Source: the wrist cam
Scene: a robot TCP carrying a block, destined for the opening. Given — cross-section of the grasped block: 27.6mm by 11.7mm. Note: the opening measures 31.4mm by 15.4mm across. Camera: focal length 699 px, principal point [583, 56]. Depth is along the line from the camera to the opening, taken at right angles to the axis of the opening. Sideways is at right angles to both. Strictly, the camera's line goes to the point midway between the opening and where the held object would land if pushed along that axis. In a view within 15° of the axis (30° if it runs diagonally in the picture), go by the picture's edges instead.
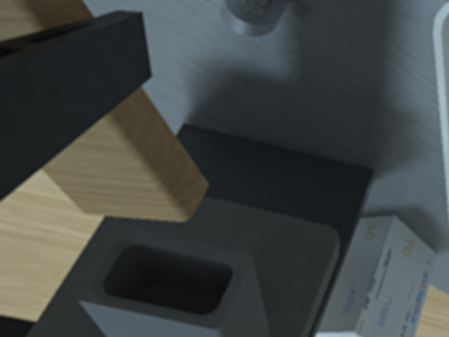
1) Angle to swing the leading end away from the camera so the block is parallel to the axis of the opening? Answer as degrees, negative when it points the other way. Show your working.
Leading end at [146, 197]
50 mm back along its center line: [30, 54]
If it were straight, that would be at [92, 75]
The difference has a component of 44.3 px farther from the camera
At about 4.04 px/mm, that's 44.3 / 4.04 = 11.0 mm
Its back end leans asin(11.0 / 50) = 13° that way, so its leading end points closer to the camera
So: 13
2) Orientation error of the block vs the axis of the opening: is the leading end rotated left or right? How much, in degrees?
9° right
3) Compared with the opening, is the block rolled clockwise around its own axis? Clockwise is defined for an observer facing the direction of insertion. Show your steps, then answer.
Across its leading end, its midline runs from [133, 218] to [158, 177]
Matched to the opening, that would run from [132, 218] to [159, 177]
So it's rolled about 2° counterclockwise
So: No
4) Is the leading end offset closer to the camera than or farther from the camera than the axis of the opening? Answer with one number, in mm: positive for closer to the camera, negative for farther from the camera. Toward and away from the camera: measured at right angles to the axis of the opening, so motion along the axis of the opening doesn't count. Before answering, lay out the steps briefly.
Leading end at [146, 197], opening at [168, 276]
Gap along the axis ≈ 38.3 mm
Pushed straight in, it lands at [174, 260]
Its miss has a component of 11.9 px farther from the camera
Scale that way ≈ 3.18 px/mm
Offset = 11.9 / 3.18 = 3.7 mm
So: -3.7
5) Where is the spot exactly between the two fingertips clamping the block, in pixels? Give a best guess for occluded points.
[56, 38]
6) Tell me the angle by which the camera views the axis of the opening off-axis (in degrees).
25
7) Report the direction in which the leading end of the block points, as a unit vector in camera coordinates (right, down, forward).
[0.00, 0.70, 0.72]
